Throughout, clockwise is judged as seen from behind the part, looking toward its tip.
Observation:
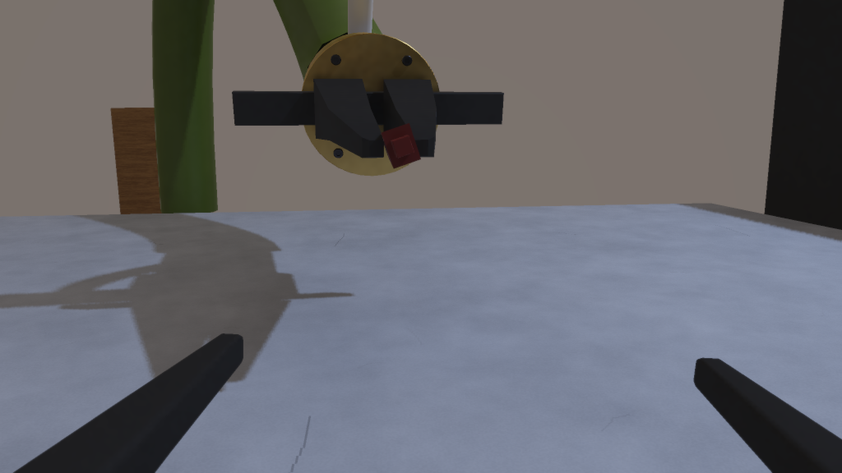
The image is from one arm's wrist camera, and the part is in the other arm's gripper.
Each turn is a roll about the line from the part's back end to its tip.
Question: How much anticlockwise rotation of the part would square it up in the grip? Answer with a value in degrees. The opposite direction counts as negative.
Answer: 18
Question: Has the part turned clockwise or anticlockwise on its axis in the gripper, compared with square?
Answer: Clockwise
